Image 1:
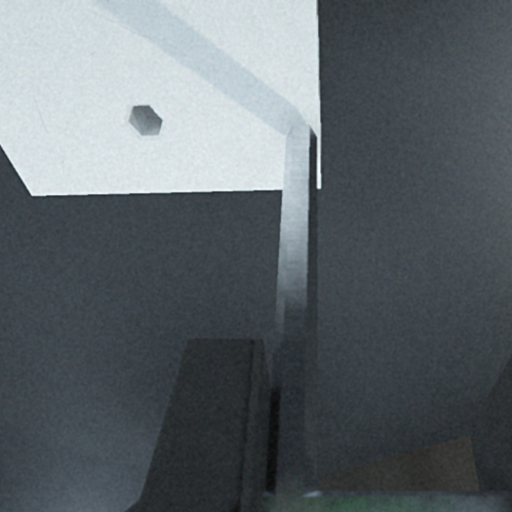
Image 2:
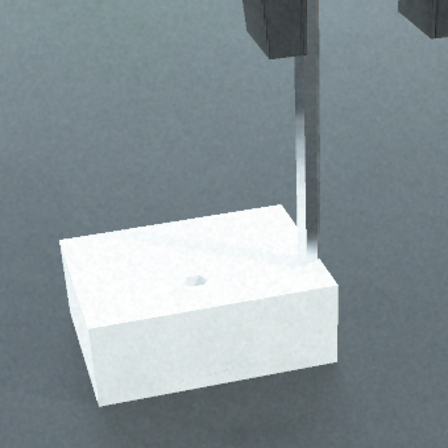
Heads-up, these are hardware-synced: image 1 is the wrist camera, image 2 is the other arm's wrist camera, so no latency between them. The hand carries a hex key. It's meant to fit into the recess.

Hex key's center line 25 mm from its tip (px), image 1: x=299, y=219
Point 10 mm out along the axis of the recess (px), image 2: x=192, y=245
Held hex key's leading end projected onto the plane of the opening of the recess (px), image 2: x=309, y=264
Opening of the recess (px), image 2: x=195, y=279
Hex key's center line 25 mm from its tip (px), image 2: x=308, y=171
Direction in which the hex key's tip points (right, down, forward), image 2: [0.05, 0.81, 0.58]
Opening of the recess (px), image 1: x=144, y=122
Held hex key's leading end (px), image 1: x=301, y=136

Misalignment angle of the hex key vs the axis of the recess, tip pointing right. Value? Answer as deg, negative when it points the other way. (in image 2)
0

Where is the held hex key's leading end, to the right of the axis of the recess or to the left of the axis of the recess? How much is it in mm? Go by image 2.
31.1 mm right

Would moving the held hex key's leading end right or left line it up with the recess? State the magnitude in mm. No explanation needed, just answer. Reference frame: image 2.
31.1 mm left
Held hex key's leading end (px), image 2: x=309, y=257
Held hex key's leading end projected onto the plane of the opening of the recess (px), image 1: x=301, y=130
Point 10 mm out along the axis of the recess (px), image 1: x=135, y=152

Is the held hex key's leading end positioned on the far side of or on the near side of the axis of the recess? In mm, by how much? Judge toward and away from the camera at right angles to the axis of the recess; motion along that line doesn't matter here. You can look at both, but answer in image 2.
5.4 mm to the far side

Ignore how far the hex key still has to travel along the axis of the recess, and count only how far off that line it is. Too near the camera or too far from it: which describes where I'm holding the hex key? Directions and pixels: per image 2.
Too far from it.
